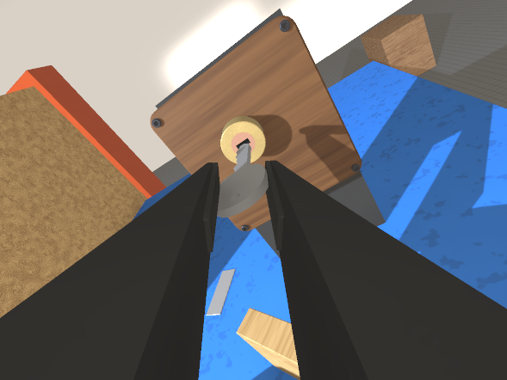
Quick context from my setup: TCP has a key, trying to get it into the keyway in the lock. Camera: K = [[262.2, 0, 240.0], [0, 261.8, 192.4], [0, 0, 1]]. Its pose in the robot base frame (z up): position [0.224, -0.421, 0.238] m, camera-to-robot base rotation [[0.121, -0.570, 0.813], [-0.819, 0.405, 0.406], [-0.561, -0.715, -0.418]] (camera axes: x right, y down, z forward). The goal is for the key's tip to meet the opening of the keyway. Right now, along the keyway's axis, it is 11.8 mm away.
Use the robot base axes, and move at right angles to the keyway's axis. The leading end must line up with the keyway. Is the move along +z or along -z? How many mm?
-z, 2.2 mm

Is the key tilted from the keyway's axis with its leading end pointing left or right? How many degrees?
Right, 4°

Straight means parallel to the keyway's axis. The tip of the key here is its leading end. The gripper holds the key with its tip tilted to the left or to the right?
The tip is tilted to the right.

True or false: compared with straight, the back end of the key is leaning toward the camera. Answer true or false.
false

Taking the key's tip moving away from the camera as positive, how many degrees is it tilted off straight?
-4°

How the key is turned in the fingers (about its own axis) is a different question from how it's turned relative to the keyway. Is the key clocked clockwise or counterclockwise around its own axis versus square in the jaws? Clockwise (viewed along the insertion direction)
Counterclockwise

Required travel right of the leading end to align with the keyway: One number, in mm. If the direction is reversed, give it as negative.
-0.2

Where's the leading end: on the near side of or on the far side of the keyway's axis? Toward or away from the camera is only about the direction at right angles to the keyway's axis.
Near side

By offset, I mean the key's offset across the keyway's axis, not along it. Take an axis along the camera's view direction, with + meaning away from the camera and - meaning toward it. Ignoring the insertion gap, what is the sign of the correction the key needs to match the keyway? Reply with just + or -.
+

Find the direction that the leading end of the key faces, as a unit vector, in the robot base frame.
[1.00, 0.07, 0.02]

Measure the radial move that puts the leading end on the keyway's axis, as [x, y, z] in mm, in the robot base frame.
[-0.2, 1.6, -2.2]

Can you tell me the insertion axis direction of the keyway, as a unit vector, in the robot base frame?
[0.99, 0.16, 0.00]

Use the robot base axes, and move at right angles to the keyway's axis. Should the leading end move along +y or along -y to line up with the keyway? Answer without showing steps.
+y
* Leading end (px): (243, 146)
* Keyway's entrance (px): (243, 144)
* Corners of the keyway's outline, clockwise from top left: (235, 145), (247, 138), (250, 142), (238, 150)
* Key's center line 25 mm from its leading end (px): (241, 169)
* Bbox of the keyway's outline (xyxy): [235, 138, 250, 150]
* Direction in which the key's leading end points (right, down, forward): [0.06, -0.56, 0.83]
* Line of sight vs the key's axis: 24°
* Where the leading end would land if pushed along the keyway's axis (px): (243, 139)
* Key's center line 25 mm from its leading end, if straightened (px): (244, 166)
